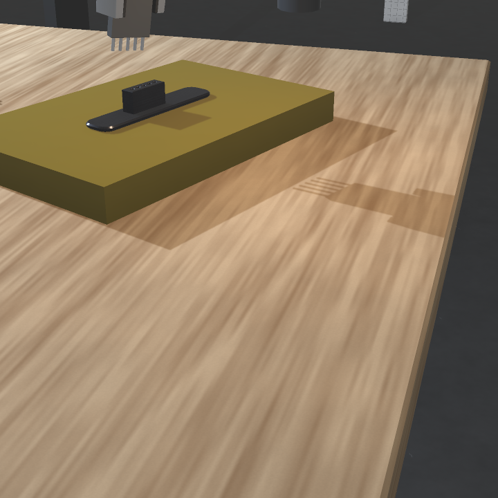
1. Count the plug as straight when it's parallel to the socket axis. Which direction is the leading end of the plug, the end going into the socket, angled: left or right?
left

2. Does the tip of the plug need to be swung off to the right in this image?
Yes.

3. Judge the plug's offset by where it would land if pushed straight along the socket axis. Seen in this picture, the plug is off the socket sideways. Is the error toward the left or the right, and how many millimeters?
Toward the left, 8.8 mm
